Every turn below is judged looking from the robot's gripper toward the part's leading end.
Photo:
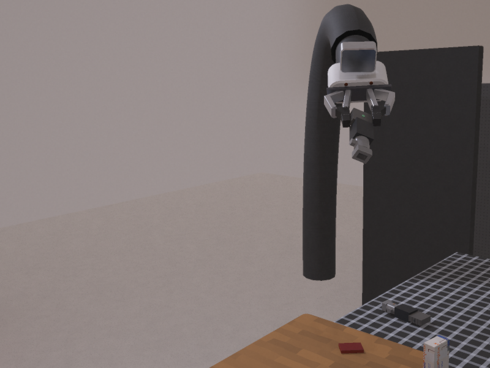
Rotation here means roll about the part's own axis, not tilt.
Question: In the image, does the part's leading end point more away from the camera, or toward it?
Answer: toward
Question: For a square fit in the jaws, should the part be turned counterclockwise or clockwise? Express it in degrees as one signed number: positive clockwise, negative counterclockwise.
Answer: +28.4
